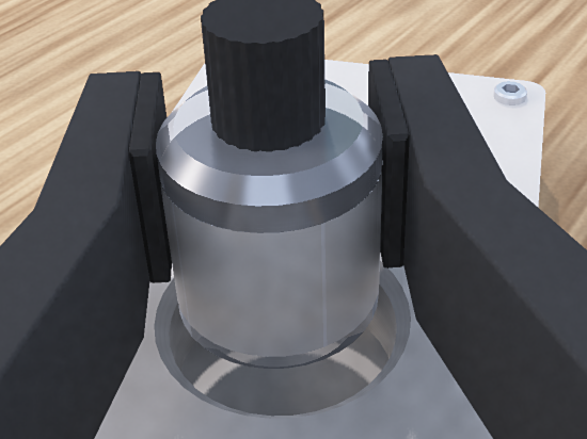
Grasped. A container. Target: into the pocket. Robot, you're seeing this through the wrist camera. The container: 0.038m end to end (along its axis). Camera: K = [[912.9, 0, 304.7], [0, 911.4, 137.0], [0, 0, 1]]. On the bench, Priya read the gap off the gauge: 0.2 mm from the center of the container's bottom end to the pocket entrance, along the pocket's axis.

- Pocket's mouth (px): (282, 313)
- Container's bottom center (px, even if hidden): (279, 303)
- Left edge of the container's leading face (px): (197, 308)
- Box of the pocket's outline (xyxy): [168, 238, 396, 405]
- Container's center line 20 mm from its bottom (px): (271, 169)
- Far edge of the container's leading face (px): (276, 249)
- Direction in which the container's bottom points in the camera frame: [0.03, 0.82, 0.57]
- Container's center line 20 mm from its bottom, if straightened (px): (272, 169)
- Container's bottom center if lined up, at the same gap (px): (282, 312)
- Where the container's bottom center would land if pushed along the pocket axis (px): (279, 304)
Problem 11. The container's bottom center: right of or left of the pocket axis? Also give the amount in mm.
0.3 mm left
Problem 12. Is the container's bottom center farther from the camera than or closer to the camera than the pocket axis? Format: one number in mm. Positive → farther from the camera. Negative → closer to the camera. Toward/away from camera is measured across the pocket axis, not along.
1.5
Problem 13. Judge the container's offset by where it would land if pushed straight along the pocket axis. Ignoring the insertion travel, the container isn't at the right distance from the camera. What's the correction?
Bring it closer to the camera.
